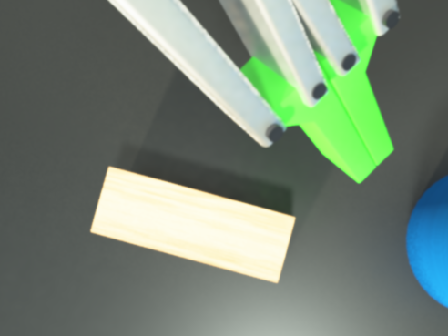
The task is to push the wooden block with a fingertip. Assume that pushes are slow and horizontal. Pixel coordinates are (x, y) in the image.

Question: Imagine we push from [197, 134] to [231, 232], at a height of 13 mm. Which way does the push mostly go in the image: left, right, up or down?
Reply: down

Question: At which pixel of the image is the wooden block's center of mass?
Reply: [198, 224]

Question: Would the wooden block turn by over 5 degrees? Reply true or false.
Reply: true
